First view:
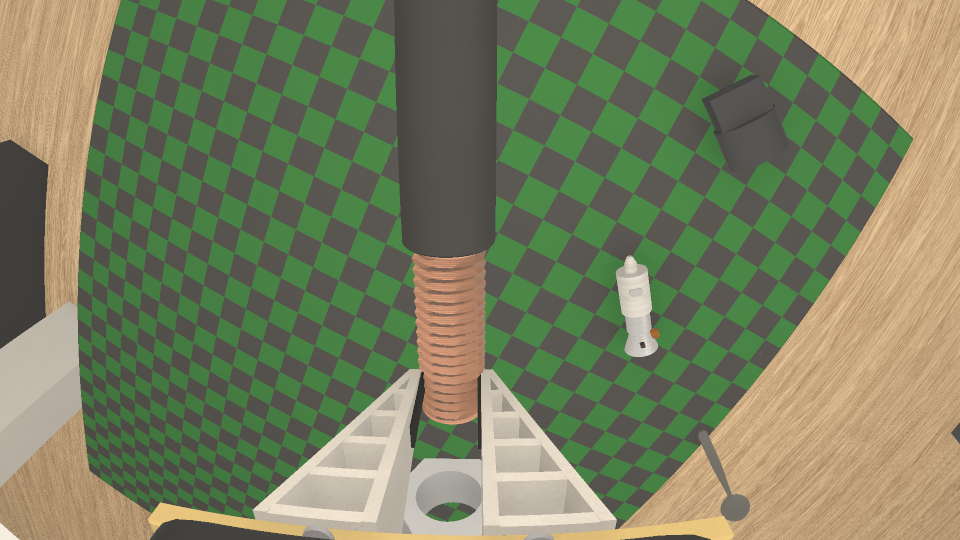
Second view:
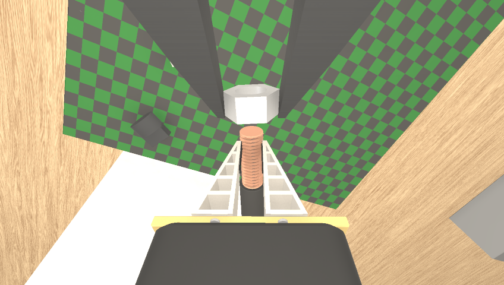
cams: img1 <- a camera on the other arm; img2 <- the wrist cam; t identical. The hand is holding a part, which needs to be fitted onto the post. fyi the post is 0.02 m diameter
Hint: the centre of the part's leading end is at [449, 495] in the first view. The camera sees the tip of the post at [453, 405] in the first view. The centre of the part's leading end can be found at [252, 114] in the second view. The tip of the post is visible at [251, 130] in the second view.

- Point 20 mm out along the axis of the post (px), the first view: [454, 451]
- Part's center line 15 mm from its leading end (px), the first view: [451, 522]
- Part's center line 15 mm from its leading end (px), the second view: [251, 93]
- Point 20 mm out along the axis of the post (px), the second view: [250, 107]
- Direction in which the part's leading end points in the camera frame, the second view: [0.04, 0.89, 0.46]
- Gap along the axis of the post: 21.9 mm
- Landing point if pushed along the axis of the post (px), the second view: [252, 142]
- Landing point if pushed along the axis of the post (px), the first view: [446, 444]
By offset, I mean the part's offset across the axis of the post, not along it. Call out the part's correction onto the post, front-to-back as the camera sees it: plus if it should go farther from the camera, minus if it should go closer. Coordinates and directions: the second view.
+18.0 mm
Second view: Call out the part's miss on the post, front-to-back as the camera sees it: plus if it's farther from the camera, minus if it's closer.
-18.0 mm
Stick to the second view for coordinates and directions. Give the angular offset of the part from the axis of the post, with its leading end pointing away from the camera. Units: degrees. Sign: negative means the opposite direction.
-3
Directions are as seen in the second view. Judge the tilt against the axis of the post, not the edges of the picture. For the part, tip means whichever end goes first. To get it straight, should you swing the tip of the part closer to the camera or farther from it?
farther
